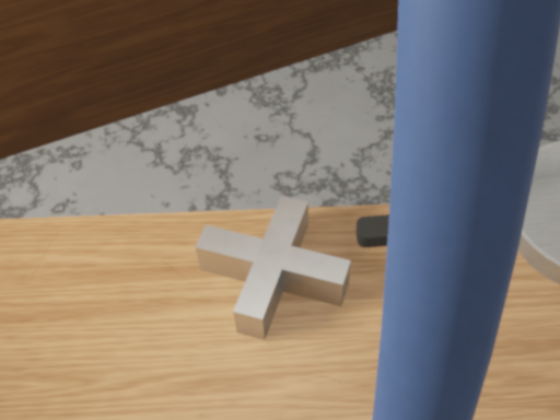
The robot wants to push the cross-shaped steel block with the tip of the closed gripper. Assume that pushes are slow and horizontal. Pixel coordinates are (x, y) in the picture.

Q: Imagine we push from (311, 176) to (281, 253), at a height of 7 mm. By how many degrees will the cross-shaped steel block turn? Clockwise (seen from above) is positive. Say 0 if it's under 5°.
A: 0
